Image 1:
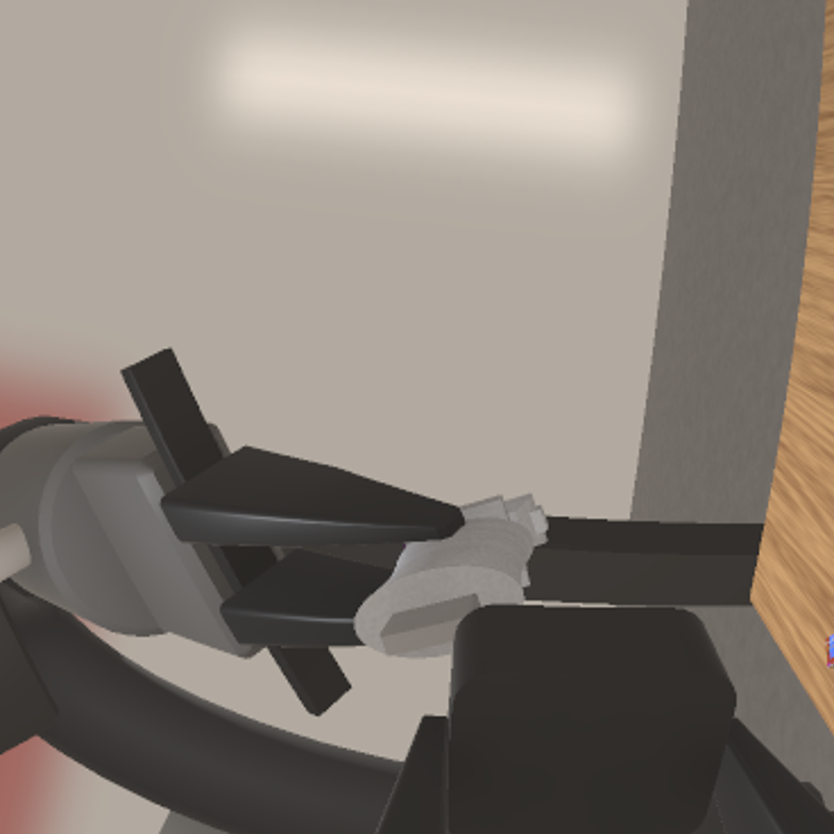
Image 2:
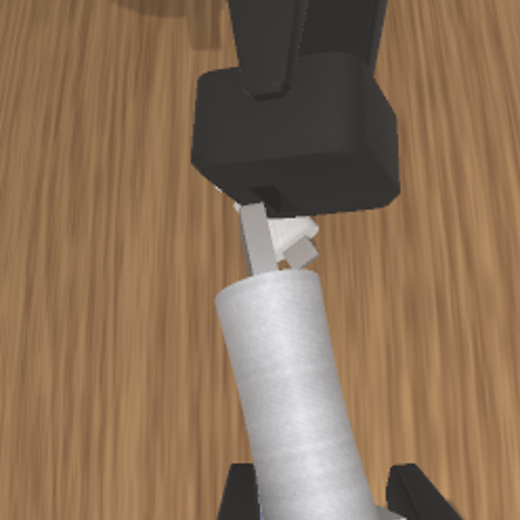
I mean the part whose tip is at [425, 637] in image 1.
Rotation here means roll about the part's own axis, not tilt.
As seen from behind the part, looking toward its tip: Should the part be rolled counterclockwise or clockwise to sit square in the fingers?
Clockwise
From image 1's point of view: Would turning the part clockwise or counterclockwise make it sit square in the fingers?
Counterclockwise
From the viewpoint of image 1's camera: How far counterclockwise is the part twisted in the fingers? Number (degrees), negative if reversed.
-4
